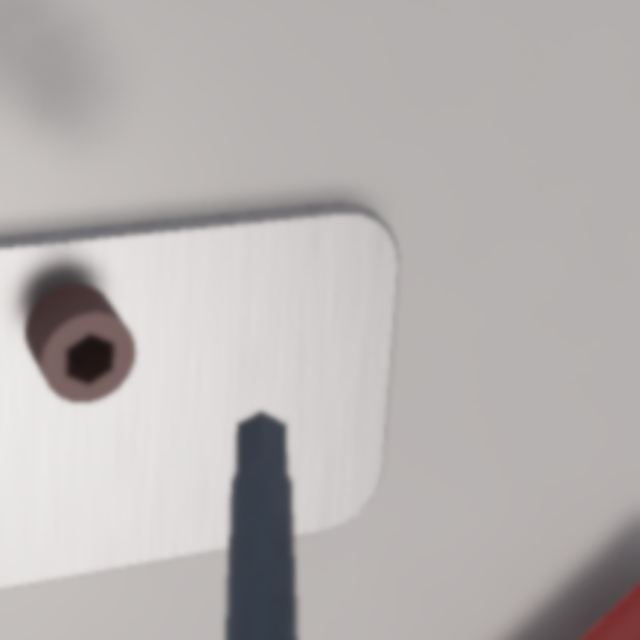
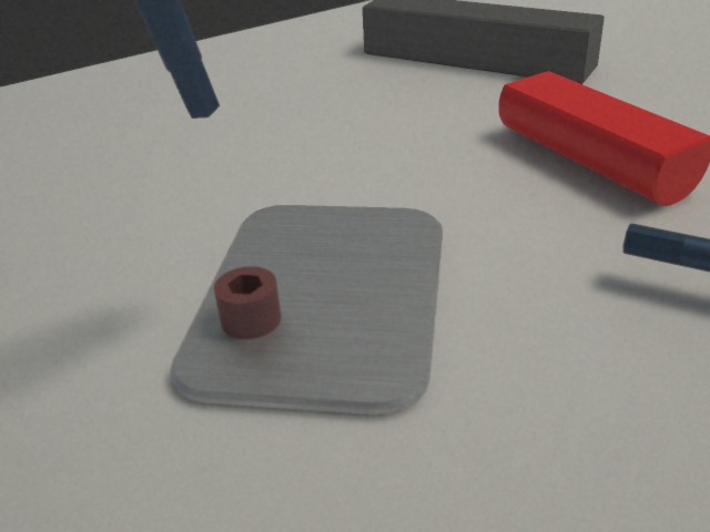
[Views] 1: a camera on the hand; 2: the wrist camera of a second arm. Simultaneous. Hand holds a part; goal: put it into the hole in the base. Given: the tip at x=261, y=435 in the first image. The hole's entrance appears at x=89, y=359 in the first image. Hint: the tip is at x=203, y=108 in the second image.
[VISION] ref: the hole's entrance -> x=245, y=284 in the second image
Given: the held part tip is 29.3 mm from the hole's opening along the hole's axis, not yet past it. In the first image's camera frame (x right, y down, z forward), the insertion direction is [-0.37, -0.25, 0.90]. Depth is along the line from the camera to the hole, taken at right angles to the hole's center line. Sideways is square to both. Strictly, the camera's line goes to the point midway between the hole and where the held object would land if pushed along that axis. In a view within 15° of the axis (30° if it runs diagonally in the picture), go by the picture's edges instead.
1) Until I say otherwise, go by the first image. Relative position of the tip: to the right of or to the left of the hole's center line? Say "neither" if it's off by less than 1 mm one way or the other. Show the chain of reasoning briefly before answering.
Tip at x=261, y=435, hole at x=89, y=359
Gap along the axis ≈ 29.3 mm
Pushed straight in, it lands at x=165, y=306
Its miss has a component of 92.0 px to the right
Scale that way ≈ 9.17 px/mm
Offset = 92.0 / 9.17 = 10.0 mm
So: Right

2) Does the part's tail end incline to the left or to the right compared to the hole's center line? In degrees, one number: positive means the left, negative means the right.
+17

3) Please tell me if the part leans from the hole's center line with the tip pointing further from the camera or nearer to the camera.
Further
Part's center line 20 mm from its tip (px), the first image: x=261, y=545
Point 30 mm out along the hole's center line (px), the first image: x=177, y=501
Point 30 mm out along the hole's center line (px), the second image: x=218, y=126
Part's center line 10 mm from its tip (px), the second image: x=183, y=61
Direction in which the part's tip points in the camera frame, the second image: [0.14, 0.55, 0.82]
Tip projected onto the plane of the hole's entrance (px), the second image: x=230, y=255

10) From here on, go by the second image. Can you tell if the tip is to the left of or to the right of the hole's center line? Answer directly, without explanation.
Left

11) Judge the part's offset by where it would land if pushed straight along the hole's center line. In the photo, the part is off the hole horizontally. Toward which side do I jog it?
The right side
